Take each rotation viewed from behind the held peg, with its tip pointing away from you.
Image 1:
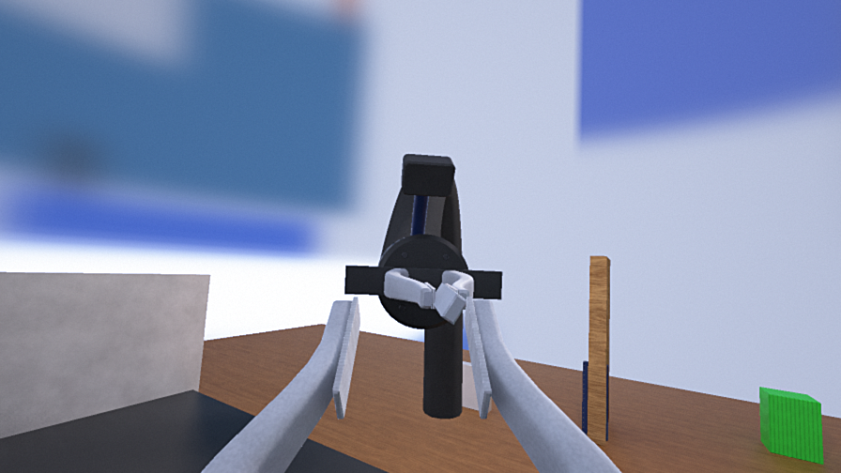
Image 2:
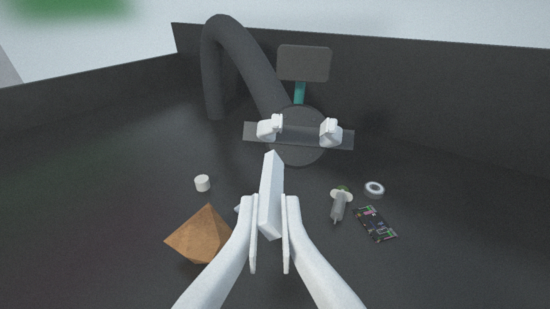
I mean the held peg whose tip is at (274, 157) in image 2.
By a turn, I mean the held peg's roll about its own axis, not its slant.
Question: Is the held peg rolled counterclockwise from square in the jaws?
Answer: yes
